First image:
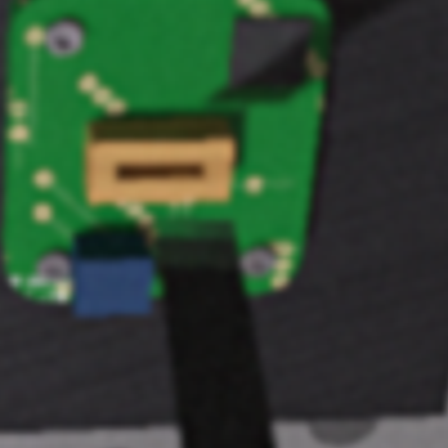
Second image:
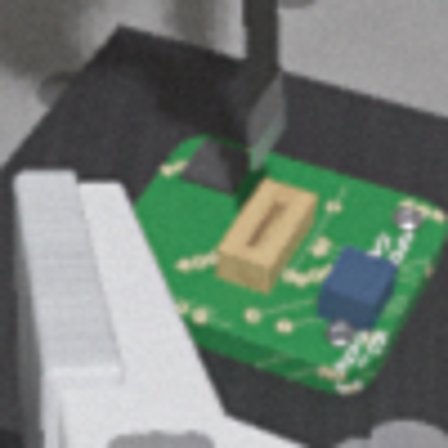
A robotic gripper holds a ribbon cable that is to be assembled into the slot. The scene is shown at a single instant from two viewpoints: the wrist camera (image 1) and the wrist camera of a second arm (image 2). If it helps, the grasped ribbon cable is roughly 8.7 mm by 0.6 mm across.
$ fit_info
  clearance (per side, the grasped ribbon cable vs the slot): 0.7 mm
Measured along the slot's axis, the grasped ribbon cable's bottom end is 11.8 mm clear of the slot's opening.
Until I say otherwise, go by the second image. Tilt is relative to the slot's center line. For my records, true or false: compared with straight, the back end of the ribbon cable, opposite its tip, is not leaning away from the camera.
True
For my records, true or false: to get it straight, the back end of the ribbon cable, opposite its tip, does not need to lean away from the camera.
False
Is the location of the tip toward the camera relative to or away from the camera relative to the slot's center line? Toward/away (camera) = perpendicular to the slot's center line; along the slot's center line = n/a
Away
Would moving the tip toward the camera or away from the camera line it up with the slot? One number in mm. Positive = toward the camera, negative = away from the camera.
+1.7
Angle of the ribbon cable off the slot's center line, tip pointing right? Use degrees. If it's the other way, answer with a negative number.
+5.3
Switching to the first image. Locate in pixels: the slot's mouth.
(161, 172)
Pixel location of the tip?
(192, 220)
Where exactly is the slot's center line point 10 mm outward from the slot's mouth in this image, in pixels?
(176, 221)
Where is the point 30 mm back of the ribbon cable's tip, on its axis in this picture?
(218, 381)
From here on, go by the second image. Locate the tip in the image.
(268, 148)
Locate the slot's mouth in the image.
(267, 222)
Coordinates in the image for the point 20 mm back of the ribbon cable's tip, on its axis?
(261, 31)
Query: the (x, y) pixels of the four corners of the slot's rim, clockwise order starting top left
(275, 198), (289, 202), (259, 247), (245, 243)
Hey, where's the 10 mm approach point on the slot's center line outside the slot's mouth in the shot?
(272, 167)
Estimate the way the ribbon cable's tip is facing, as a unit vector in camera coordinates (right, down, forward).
[0.18, 0.62, 0.76]
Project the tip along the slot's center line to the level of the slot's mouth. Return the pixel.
(263, 213)
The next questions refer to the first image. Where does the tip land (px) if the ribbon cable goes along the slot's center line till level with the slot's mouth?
(174, 162)
